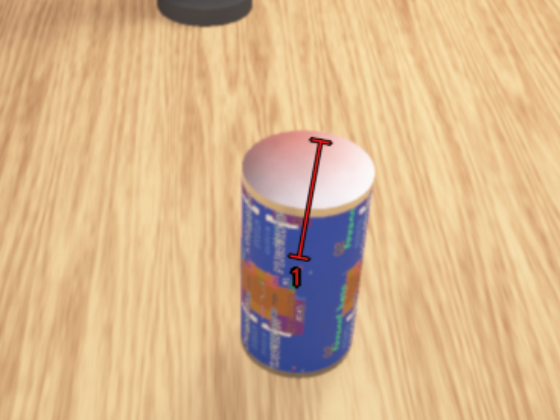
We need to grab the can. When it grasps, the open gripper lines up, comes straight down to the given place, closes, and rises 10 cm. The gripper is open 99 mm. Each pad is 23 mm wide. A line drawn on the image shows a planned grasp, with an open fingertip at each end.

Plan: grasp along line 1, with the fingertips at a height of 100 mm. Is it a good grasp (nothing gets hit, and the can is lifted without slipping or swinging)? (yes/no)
yes
